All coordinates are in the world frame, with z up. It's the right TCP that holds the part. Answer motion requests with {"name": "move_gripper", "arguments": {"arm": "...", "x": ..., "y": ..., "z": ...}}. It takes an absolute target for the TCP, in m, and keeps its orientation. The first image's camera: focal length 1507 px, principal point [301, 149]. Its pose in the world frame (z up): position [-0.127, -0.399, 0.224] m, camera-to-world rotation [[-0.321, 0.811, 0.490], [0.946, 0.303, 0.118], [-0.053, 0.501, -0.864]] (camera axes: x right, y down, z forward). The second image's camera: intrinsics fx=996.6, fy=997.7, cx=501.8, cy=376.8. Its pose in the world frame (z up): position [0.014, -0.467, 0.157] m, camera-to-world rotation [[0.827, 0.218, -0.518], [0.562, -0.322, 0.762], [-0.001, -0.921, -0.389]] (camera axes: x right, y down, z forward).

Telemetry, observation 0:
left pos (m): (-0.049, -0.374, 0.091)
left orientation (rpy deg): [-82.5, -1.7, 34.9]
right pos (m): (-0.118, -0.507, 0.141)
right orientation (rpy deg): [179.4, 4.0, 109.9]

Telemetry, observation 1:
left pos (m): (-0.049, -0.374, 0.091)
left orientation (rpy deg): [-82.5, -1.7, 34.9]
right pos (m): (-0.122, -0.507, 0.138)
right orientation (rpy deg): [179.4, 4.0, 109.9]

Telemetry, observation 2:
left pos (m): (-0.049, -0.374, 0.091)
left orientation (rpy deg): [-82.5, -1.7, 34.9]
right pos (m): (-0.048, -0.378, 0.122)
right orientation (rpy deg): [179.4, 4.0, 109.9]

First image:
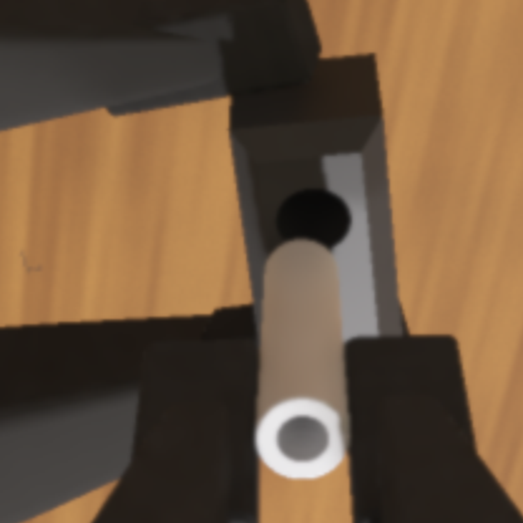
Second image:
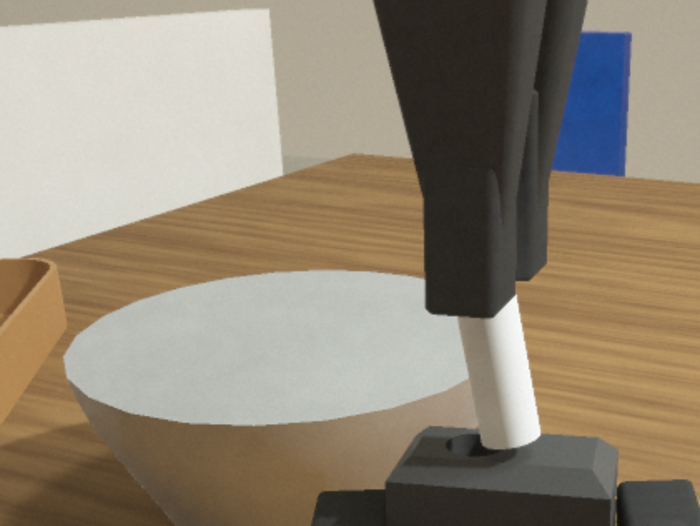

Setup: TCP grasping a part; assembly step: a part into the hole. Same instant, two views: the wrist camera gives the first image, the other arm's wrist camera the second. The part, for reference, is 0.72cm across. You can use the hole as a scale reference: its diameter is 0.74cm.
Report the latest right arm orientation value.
[179.4, 4.0, 109.9]
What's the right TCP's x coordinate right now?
-0.048
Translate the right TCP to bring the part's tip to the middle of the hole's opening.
{"name": "move_gripper", "arguments": {"arm": "right", "x": -0.053, "y": -0.379, "z": 0.120}}
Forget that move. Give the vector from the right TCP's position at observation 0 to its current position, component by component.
(0.070, 0.129, -0.019)
